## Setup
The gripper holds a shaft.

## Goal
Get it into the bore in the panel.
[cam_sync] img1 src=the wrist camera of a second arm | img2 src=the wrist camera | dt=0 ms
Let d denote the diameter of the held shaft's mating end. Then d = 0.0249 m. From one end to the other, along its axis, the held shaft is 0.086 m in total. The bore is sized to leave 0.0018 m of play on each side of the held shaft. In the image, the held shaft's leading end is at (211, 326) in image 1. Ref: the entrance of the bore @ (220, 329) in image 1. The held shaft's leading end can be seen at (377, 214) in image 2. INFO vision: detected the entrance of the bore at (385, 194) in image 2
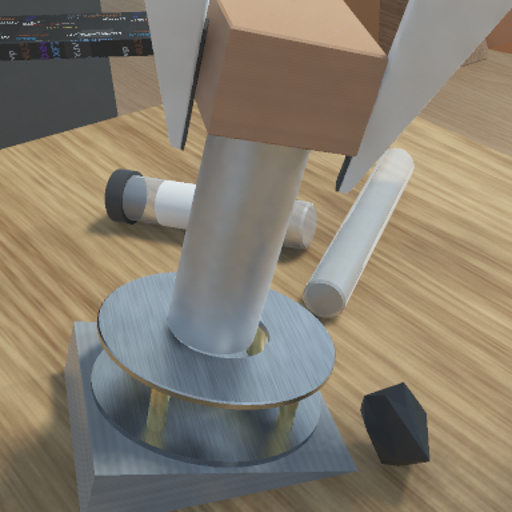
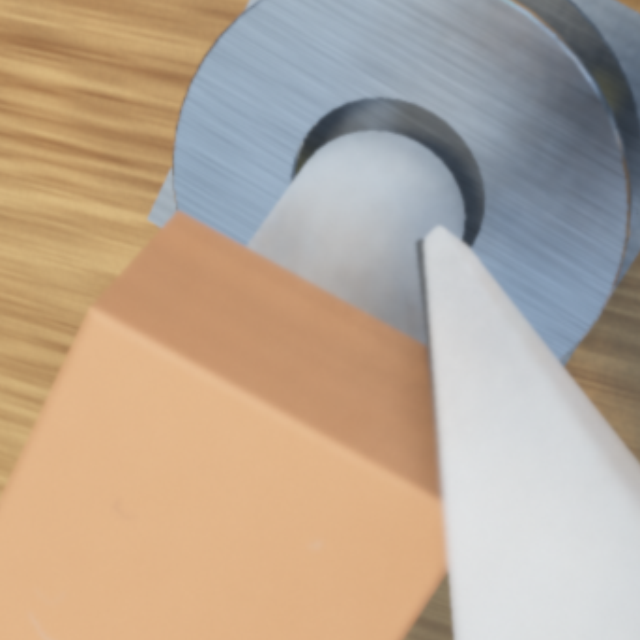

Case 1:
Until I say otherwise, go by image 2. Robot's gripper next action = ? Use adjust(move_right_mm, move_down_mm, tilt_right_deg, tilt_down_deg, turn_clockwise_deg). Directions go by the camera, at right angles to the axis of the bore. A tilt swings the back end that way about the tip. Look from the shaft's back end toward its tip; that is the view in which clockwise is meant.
adjust(0.9, -2.7, -5, 0, 0)
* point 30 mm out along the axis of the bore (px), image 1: (239, 232)
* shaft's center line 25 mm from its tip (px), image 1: (231, 249)
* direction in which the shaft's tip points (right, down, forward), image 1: [-0.27, 0.74, 0.61]
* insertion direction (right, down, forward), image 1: [-0.22, 0.80, 0.56]
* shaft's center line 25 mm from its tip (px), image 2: (341, 283)
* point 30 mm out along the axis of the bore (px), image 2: (322, 272)
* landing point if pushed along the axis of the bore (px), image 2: (379, 211)
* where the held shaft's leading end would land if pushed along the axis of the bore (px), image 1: (210, 329)
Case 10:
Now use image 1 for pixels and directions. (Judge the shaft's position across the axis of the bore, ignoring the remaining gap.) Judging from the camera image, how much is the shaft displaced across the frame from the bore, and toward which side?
2.6 mm toward the left
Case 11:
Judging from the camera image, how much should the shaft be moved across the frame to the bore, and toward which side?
2.6 mm toward the right
